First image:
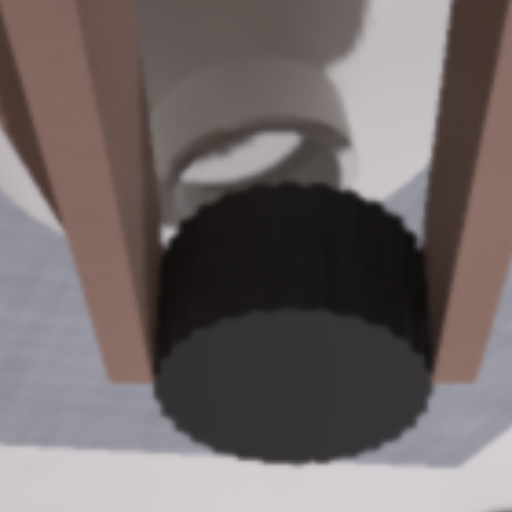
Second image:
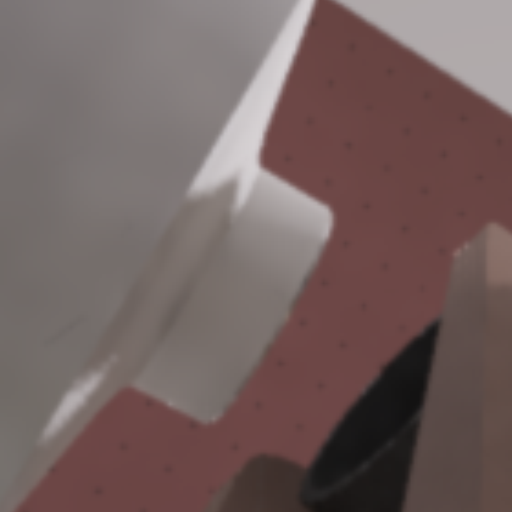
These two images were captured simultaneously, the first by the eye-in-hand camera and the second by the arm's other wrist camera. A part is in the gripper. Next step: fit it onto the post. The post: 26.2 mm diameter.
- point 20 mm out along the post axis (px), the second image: (427, 404)
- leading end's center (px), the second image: (399, 389)
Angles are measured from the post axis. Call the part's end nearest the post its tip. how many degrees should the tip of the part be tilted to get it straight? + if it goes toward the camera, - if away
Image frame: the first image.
+8°
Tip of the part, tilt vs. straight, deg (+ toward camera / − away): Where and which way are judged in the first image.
-8°
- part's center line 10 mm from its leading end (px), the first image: (293, 346)
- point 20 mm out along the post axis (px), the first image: (290, 330)
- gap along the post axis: 15.2 mm
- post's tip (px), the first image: (258, 192)
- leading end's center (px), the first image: (293, 276)
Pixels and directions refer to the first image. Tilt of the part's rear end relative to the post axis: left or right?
left
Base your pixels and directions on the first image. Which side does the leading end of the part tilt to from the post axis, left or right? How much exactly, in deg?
11° right
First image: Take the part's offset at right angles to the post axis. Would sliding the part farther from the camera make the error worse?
No
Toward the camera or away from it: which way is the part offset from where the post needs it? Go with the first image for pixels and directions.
Toward
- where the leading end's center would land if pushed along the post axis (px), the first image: (267, 169)
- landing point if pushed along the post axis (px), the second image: (274, 320)
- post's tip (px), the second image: (270, 316)
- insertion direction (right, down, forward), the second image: [-0.82, -0.49, -0.28]
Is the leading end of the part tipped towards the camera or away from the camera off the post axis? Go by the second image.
away
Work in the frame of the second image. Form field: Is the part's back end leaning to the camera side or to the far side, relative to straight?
The back end leans 2° to the camera side.
